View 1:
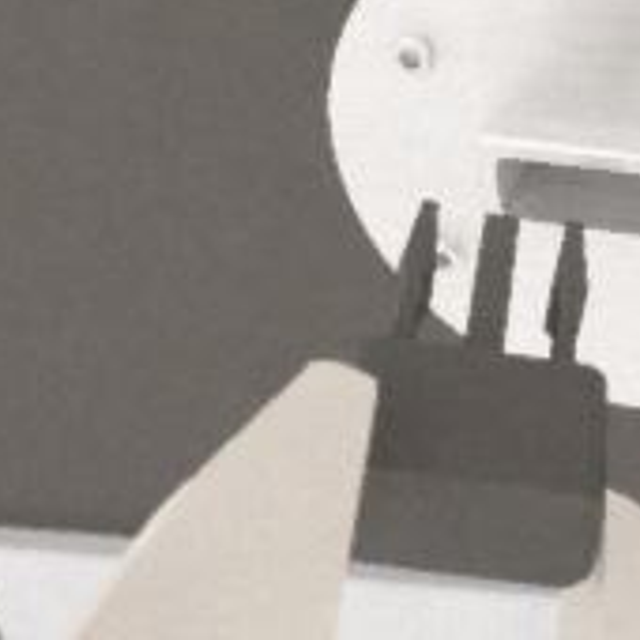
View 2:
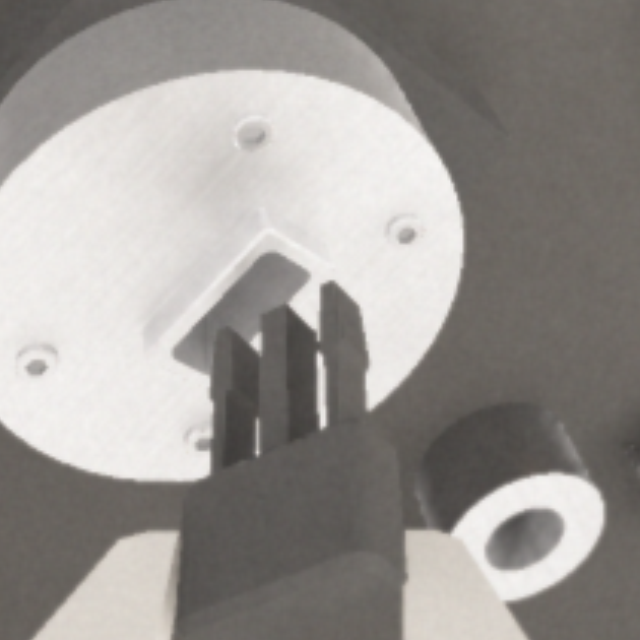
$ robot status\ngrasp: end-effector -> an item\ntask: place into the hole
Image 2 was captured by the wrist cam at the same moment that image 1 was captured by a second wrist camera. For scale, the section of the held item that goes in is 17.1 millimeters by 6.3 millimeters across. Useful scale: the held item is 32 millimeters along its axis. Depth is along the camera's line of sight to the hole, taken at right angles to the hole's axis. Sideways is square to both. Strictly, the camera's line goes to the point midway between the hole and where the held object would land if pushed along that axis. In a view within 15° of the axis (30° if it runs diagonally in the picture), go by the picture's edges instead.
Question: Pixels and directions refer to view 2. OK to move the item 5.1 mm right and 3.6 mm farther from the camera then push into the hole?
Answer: No. That move goes the wrong way. Swing the item's tail end 12° right and 10° closer to the camera, pivoting on its tip. Roll it 14° counterclockwise, as seen from its tail end. Shift the item 5.1 mm left and 3.6 mm farther from the camera. Then guide it straight in.

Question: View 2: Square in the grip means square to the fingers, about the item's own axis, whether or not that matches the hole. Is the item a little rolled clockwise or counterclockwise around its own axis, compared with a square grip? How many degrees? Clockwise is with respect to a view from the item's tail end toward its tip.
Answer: counterclockwise, 28°

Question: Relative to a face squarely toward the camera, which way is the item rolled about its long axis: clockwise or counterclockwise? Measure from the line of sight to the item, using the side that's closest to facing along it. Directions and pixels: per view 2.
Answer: counterclockwise

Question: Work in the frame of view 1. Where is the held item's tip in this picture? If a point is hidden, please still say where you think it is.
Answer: (498, 237)

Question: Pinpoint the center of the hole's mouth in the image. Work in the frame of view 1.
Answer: (583, 198)

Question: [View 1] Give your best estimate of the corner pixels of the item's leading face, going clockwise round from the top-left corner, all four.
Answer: (422, 198), (584, 222), (573, 274), (414, 252)

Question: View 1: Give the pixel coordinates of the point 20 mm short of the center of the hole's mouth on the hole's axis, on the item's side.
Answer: (512, 354)

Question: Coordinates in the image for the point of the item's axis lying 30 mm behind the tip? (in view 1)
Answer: (459, 517)

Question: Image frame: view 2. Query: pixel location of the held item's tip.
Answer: (288, 319)

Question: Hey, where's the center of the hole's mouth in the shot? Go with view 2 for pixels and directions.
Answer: (241, 314)

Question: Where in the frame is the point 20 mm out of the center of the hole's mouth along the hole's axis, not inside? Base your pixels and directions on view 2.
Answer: (269, 444)

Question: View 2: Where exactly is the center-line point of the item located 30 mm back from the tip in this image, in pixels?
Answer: (291, 596)

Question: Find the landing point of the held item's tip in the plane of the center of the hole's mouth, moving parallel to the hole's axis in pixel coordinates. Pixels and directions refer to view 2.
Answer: (277, 279)

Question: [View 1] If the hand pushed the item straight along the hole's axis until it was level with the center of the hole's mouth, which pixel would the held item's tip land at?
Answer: (524, 188)

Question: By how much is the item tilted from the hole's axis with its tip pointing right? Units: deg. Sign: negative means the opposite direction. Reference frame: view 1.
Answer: -14

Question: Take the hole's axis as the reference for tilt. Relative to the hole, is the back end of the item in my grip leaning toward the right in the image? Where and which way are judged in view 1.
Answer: Yes

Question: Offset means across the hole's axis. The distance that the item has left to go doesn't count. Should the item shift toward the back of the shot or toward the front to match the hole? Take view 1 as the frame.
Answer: Toward the front

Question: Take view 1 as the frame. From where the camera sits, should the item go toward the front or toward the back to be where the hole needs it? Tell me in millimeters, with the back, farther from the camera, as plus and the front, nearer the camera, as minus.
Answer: -2.5 mm
